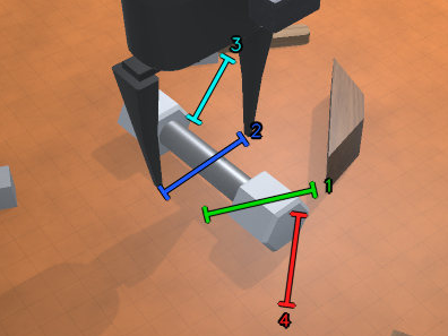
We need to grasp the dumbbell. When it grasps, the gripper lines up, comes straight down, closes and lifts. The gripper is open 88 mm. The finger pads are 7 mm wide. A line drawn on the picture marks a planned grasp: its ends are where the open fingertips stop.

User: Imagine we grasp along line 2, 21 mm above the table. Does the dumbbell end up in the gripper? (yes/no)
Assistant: yes
